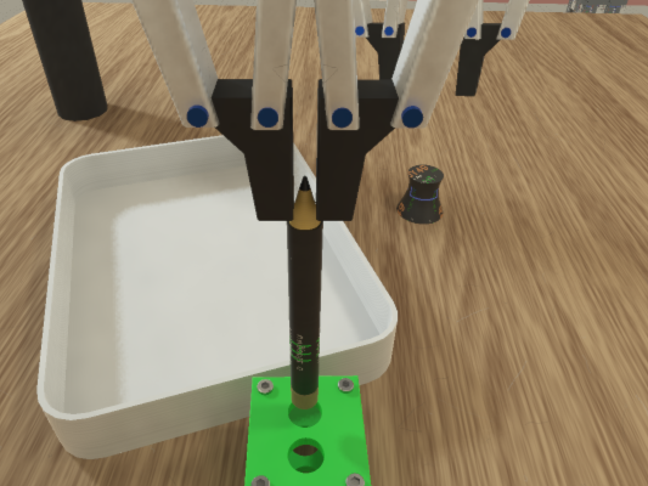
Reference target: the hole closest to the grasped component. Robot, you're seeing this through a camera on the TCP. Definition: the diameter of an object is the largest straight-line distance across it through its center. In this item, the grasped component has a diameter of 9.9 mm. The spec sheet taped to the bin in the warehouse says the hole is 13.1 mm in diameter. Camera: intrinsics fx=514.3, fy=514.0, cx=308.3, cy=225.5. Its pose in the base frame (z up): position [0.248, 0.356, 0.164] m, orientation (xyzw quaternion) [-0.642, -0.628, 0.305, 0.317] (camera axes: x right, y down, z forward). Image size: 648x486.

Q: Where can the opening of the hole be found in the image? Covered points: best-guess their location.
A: [305, 411]

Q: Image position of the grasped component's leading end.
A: [304, 398]

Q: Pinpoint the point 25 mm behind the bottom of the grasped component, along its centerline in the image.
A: [304, 355]

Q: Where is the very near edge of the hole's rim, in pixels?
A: [305, 427]

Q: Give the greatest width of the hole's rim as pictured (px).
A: 34

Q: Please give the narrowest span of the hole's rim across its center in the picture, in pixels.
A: 31

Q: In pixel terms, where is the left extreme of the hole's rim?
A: [287, 411]

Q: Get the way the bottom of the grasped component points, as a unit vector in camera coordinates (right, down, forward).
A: [-0.01, 0.79, 0.61]

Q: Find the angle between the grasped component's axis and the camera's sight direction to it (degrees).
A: 34

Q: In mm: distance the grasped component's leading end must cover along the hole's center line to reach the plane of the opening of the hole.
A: 11 mm

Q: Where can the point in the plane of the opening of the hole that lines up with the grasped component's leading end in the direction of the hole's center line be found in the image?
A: [304, 415]

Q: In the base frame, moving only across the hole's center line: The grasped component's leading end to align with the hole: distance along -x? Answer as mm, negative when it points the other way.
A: +2

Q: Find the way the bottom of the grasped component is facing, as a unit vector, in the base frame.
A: [0.00, 0.00, -1.00]

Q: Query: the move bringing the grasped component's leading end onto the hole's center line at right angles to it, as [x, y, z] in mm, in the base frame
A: [-1.5, 0.2, 0.0]

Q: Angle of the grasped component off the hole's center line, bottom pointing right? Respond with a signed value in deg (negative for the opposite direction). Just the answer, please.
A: 0
